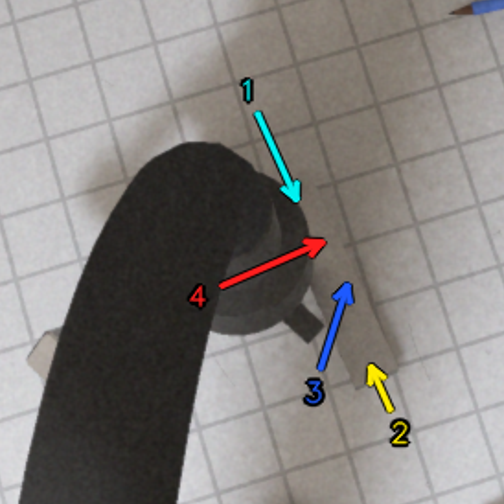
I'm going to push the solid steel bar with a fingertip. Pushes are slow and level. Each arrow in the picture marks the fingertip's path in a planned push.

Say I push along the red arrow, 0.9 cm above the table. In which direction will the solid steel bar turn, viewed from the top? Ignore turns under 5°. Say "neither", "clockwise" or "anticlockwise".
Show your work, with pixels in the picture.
The push goes from (221, 285) to (321, 242).
In the picture, it goes mostly right.
The center of mass is at (331, 279).
The push's line passes above the center of mass.
Pushing right, above the center of mass, turns it clockwise.
Answer: clockwise
